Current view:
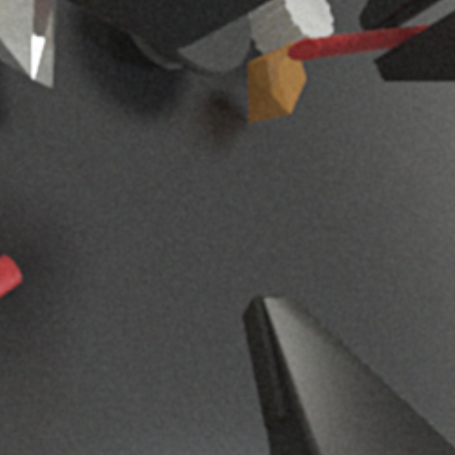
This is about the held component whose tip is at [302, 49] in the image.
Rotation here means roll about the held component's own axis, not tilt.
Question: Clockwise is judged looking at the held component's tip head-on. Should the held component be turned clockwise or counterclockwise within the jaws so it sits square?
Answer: Counterclockwise
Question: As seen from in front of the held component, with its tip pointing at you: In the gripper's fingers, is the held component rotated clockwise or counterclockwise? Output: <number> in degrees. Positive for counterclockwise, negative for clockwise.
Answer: -21.4
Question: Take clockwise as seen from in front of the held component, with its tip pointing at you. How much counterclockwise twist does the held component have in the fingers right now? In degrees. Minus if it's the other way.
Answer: -21.4
